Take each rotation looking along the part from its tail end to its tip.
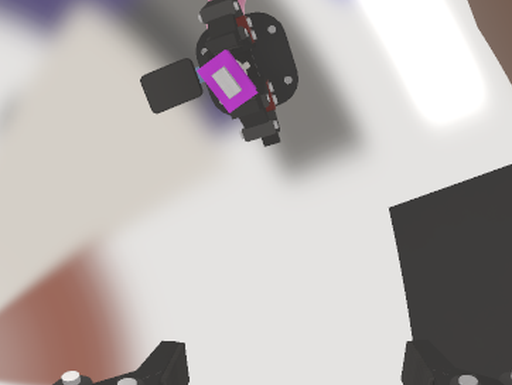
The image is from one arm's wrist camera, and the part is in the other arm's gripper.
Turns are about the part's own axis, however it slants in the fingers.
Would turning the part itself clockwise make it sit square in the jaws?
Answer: no
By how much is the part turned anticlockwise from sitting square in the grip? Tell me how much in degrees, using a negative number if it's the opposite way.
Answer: -17
